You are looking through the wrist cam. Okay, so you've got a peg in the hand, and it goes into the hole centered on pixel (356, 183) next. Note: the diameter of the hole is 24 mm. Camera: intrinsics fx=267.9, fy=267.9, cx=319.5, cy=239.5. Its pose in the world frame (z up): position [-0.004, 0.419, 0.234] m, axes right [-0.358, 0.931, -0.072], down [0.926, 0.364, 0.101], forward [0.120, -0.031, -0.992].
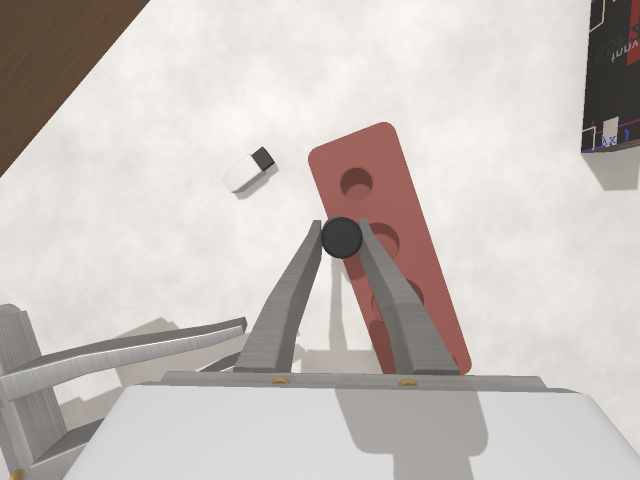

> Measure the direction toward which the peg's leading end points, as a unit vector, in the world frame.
[0.02, -0.05, -1.00]

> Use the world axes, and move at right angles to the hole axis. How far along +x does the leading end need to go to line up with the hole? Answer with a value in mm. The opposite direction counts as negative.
-38.2

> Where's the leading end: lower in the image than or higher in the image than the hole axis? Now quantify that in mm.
lower, 35.5 mm

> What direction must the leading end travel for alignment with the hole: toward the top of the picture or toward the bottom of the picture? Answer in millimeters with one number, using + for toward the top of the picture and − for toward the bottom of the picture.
35.5

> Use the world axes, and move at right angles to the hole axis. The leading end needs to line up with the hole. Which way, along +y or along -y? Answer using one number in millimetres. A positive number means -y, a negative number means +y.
-0.3

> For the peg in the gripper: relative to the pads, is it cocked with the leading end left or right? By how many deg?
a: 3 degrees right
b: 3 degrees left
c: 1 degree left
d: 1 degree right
b

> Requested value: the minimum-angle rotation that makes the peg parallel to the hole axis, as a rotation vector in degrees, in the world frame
[3, 1, 0]

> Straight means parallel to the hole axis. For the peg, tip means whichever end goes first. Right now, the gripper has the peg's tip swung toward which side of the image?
Left

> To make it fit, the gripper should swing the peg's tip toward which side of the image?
Right

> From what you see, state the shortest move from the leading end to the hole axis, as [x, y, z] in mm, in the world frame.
[-38.2, 0.3, 0.0]

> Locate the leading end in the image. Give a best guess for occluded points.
(337, 231)

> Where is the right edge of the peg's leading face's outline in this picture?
(350, 231)

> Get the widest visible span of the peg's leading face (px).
26 px

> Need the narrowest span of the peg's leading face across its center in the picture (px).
26 px

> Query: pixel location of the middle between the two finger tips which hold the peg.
(339, 232)

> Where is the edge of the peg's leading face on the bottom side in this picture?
(337, 244)

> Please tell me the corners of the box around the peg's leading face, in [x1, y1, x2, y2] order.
[324, 218, 350, 244]

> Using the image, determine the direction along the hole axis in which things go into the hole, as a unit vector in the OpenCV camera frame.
[0.07, -0.10, 0.99]

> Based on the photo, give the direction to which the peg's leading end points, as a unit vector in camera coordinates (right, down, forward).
[0.02, -0.10, 0.99]

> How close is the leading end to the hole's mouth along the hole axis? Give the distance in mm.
Hard to tell when looking along the axis: about 0 to 14 mm. A side view would help.

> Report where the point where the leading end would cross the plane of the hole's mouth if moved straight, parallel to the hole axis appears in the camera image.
(337, 230)

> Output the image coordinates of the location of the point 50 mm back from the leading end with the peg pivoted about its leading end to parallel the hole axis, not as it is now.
(337, 238)

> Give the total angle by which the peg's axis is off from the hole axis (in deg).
3 degrees
